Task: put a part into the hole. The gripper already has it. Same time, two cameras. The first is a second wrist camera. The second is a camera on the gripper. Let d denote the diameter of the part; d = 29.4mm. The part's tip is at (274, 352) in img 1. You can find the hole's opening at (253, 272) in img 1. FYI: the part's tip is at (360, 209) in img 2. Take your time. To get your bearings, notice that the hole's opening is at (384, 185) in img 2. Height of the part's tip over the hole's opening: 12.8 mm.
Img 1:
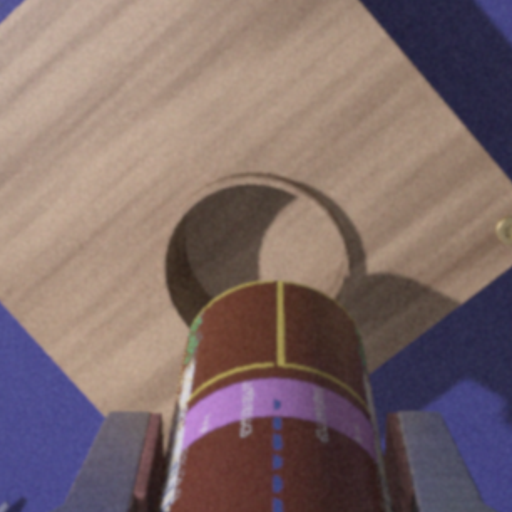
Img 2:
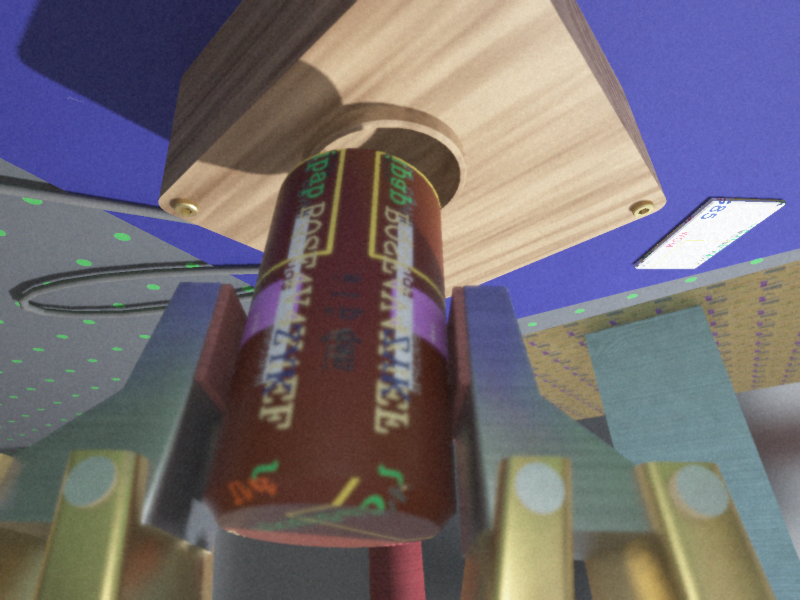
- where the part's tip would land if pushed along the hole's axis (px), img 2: (358, 155)
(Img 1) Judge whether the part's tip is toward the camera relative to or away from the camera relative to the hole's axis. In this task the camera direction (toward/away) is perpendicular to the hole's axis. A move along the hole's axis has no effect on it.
away
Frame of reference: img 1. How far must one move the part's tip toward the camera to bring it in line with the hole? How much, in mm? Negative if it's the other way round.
7.7
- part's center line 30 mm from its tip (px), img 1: (274, 489)
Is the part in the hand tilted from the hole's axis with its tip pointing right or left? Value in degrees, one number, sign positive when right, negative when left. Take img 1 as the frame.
-7
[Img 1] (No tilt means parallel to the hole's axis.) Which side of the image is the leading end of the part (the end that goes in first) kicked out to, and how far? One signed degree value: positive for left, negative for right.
7°
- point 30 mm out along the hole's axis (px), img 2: (394, 313)
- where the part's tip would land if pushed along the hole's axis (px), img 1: (280, 322)
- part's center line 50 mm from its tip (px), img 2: (333, 496)
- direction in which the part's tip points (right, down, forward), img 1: [0.00, -0.34, 0.94]
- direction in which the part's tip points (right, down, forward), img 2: [0.01, -0.81, 0.59]
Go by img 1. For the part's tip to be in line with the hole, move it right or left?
left
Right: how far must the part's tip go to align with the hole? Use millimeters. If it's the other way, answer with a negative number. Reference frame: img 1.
-7.1
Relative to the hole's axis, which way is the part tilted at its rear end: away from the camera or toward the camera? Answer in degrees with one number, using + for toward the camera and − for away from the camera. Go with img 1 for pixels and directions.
-9
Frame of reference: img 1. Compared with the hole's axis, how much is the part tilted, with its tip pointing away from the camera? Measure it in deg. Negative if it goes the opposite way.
-9
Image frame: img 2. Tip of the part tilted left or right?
Right
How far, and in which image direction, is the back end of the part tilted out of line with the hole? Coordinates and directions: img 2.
5° to the left
